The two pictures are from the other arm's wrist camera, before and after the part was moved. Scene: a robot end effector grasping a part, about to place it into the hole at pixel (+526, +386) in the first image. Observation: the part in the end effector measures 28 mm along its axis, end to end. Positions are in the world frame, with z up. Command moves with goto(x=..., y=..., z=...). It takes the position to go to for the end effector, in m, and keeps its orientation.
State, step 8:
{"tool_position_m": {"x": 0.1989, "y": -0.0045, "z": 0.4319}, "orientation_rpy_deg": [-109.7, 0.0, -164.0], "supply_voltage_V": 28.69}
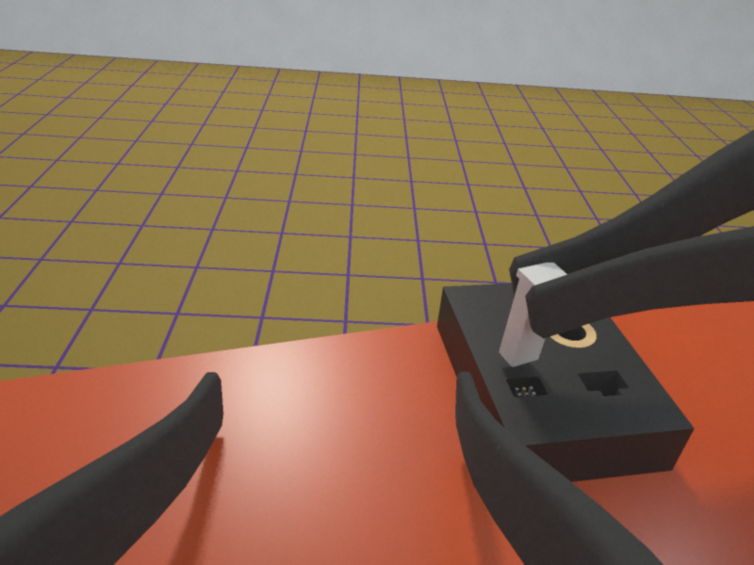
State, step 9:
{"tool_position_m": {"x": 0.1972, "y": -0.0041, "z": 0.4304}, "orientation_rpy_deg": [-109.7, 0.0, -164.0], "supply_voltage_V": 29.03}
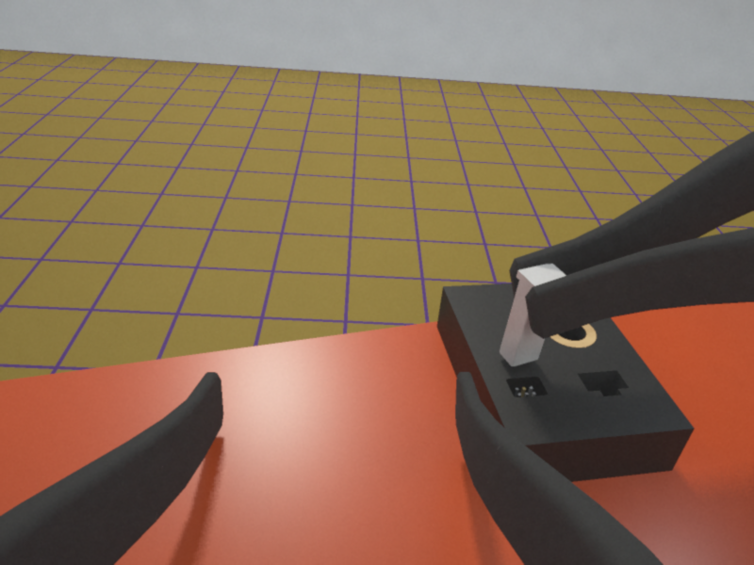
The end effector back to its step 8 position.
goto(x=0.1989, y=-0.0045, z=0.4319)
